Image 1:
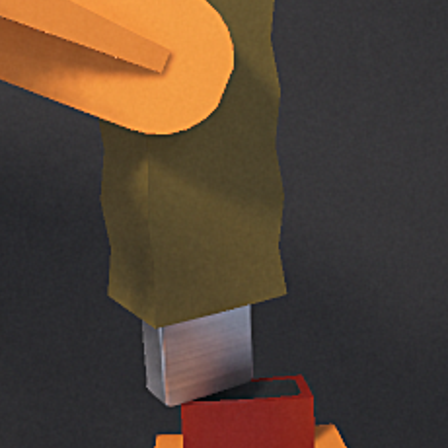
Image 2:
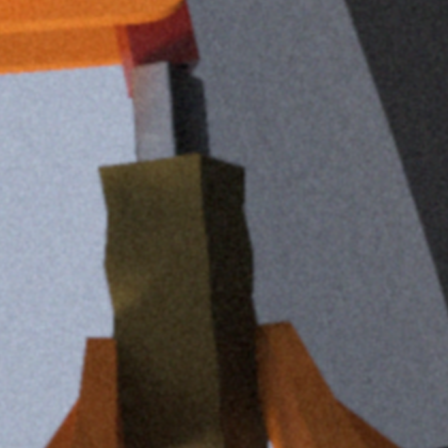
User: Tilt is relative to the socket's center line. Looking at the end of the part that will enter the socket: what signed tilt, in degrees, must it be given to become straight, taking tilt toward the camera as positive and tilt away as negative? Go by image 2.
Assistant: 1.8°
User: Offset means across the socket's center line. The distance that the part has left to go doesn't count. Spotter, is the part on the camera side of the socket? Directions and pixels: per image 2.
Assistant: Yes
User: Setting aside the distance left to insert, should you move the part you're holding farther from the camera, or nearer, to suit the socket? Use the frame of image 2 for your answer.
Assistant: Farther
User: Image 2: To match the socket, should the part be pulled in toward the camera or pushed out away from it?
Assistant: Pushed out
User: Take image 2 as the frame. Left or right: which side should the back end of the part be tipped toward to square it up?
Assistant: Right
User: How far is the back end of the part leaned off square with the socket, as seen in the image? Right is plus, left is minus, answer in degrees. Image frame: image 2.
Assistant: -7.5°
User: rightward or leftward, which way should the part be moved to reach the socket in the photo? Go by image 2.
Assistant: leftward
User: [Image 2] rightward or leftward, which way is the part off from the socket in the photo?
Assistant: rightward
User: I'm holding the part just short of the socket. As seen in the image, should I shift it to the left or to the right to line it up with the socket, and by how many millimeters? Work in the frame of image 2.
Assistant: To the left, 1 mm
